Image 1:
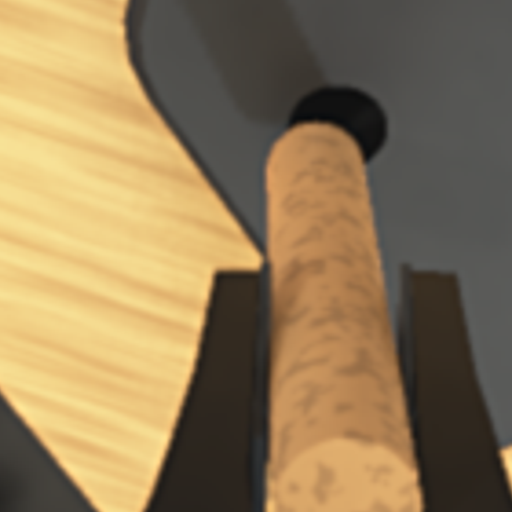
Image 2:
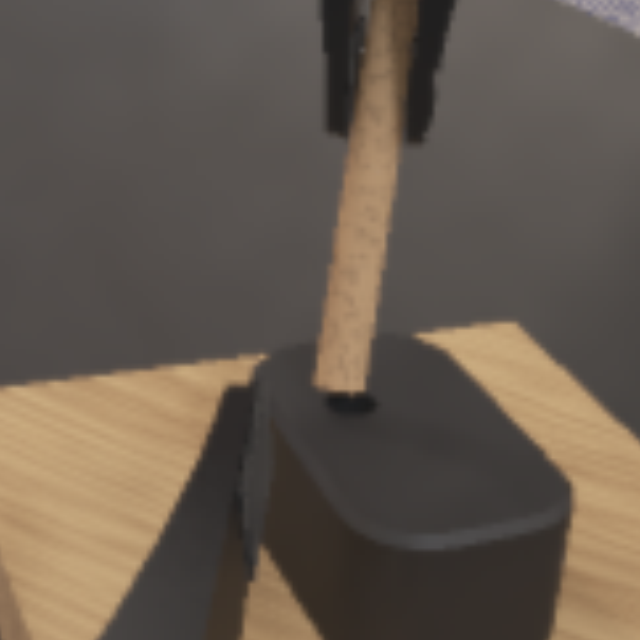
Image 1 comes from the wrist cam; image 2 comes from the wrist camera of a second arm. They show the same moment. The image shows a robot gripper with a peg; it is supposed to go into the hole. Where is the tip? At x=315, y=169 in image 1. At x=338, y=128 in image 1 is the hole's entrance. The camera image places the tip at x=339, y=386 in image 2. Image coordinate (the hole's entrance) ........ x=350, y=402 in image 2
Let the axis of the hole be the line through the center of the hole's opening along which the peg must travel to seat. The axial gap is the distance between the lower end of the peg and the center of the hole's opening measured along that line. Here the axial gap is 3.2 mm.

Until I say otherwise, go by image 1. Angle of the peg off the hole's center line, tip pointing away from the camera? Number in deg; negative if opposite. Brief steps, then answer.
If it were straight, the peg would be seen about 33° from end-on
It's seen about 15° from end-on
Its rear end leans 33 - 15 = 18° closer to the camera, so its tip points farther from the camera
Answer: 18

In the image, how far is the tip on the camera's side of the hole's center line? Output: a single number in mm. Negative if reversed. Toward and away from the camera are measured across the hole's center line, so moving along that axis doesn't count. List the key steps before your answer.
Image 1: tip at x=315, y=169, hole at x=338, y=128
Image 2: tip at x=339, y=386, hole at x=350, y=402
Let g be the gap along the axis, d the offset away from image 1's camera, and s the offset to the right in image 1
s ≈ -1.6 mm
In image 1 it looks 3.0 mm out along the axis: 0.53 g + 0.85 d + 0.01 s = 3.0
In image 2 it looks 2.1 mm out along the axis: 0.86 g - 0.5 d - 0.05 s = 2.1
Solving: g = 3.2 mm, d = 1.5 mm
Answer: -1.5

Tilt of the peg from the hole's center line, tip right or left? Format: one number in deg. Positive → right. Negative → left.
-2
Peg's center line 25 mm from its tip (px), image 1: x=324, y=273
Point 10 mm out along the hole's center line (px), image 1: x=337, y=204
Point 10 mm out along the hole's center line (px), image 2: x=355, y=340
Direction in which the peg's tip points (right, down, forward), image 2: [-0.15, 0.99, 0.07]
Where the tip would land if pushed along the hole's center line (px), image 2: x=337, y=406
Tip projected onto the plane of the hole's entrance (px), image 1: x=315, y=145

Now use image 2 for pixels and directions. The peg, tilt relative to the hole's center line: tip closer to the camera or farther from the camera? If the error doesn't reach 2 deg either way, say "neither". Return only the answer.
Closer

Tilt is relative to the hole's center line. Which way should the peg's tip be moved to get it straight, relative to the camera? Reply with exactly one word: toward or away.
away

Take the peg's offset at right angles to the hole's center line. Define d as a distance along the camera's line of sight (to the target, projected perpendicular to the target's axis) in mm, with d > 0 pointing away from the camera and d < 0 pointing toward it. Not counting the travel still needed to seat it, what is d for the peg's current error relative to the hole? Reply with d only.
-1.4

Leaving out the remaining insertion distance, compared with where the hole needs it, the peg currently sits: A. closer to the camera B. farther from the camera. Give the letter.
A
